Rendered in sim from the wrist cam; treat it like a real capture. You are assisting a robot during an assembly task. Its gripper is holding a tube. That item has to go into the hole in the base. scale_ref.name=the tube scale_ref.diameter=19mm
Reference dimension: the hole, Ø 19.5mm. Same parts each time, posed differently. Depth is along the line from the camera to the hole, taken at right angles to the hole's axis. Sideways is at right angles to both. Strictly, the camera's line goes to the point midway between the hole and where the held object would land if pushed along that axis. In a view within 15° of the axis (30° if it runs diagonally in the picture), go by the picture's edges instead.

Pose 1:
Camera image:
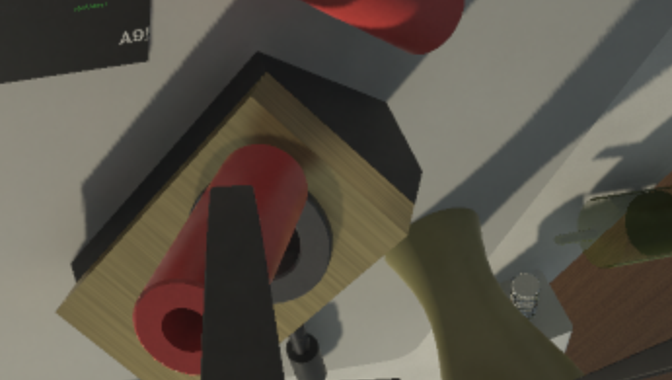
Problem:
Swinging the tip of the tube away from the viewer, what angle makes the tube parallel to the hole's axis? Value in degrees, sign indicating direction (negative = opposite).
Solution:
-1
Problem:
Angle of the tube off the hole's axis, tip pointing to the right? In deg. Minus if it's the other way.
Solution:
0
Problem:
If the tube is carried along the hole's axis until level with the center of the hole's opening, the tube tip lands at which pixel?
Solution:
(272, 166)

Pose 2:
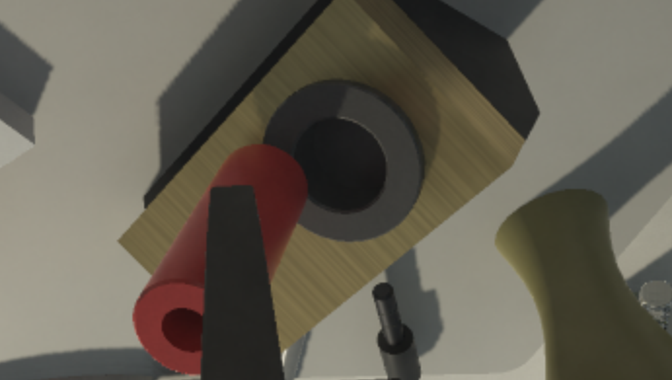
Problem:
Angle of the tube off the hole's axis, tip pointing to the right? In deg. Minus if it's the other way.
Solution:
-9
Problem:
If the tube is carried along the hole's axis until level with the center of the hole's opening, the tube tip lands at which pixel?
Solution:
(266, 183)

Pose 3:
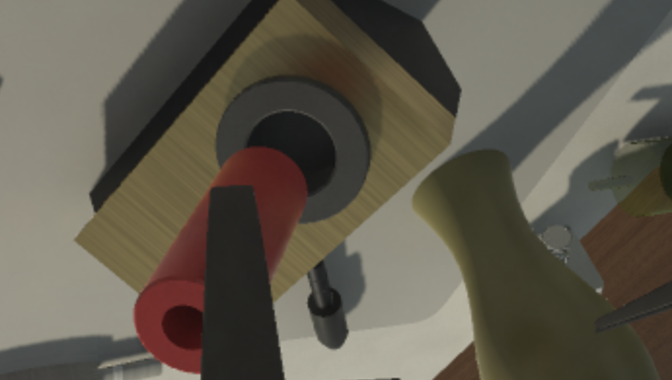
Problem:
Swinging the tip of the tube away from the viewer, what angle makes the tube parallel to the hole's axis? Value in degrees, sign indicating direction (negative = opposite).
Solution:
-1
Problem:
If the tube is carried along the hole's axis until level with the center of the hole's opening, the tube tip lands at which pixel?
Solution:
(274, 166)

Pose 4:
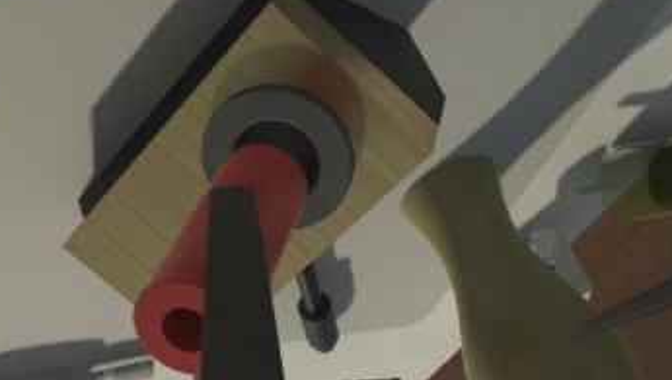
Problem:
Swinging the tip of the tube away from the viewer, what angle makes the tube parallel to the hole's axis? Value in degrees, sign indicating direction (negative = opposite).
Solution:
0
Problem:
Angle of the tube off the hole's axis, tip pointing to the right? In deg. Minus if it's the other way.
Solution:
0
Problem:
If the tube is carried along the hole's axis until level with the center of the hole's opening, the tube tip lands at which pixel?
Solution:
(275, 163)
